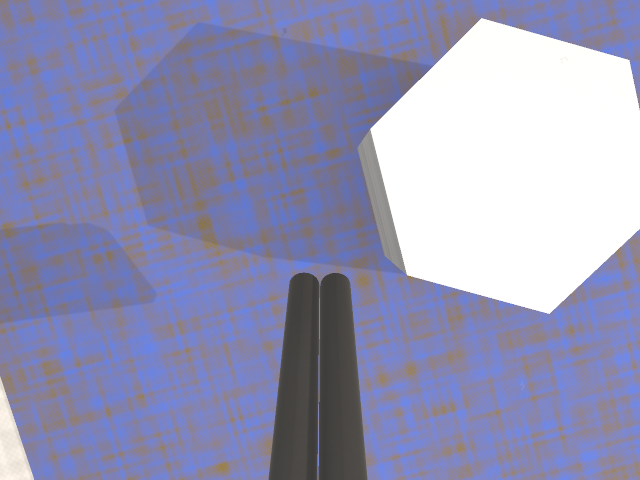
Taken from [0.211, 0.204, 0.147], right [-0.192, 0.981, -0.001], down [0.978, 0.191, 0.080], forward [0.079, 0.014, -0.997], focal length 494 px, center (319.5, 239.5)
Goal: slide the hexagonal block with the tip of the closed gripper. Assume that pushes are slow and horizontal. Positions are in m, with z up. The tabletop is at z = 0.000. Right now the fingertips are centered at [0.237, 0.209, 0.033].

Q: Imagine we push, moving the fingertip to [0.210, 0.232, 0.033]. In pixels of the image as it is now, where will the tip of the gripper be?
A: [442, 218]

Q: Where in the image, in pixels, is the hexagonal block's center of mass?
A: [486, 174]

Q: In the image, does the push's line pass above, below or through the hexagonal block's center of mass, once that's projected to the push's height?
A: Through it

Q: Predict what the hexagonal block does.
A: It slides along with almost no turn.

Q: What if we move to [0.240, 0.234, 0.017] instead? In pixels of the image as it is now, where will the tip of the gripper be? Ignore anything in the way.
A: [410, 327]

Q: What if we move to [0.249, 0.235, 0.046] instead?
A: [430, 407]

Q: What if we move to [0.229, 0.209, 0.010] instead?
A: [324, 266]
